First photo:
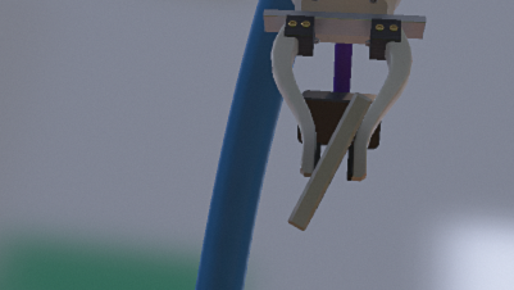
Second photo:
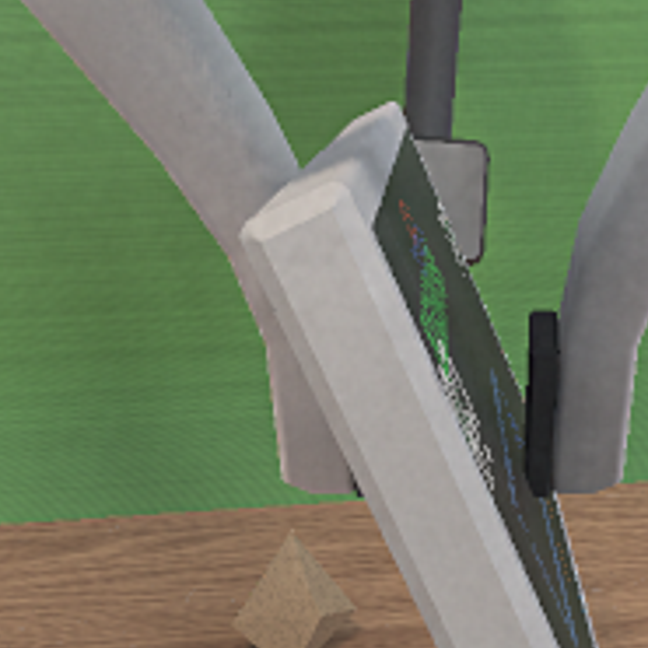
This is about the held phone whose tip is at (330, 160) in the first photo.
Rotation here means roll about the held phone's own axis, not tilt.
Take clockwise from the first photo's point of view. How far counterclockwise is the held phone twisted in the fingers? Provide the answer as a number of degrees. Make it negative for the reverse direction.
-24
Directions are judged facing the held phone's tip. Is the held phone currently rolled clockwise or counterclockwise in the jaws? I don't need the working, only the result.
clockwise
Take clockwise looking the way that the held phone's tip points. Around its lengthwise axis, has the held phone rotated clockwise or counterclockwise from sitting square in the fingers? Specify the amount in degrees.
counterclockwise, 24°
